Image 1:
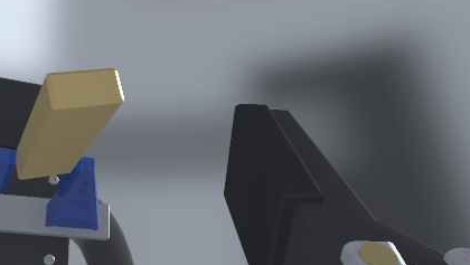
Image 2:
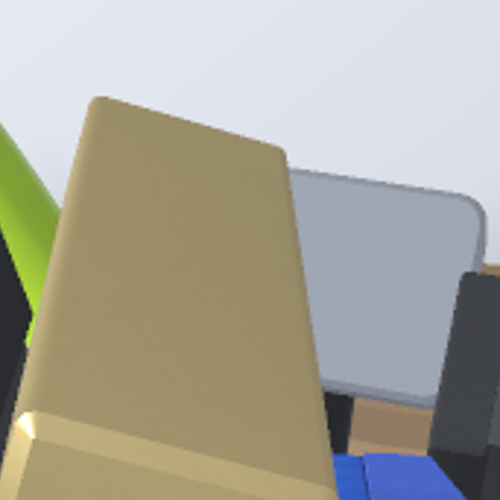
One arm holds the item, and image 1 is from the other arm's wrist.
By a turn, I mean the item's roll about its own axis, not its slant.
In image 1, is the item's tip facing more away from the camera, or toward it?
toward
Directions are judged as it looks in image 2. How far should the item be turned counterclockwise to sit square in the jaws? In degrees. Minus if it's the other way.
14
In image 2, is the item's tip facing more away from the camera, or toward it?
away
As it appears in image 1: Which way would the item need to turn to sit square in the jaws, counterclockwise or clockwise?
clockwise
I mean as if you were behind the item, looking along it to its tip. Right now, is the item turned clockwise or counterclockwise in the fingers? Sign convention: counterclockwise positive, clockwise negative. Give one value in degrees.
-14
